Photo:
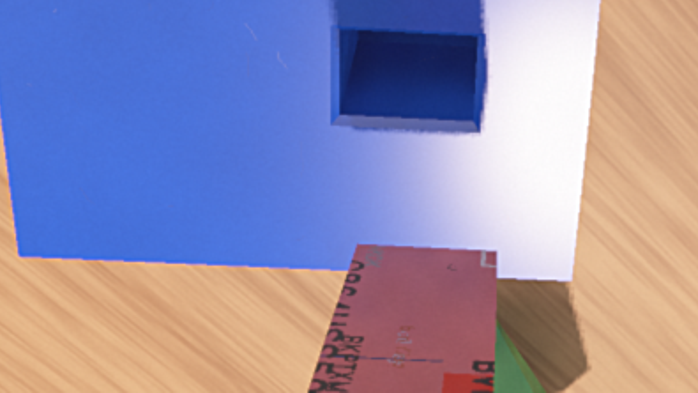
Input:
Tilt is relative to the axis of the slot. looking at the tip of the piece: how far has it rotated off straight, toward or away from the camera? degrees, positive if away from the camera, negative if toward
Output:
+19°
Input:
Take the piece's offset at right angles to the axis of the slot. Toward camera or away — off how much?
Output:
17.7 mm away from the camera.
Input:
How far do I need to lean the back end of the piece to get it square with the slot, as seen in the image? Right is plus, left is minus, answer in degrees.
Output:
2°
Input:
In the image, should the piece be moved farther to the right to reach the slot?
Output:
No
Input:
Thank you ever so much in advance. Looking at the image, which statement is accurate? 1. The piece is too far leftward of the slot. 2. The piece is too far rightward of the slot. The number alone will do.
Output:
2
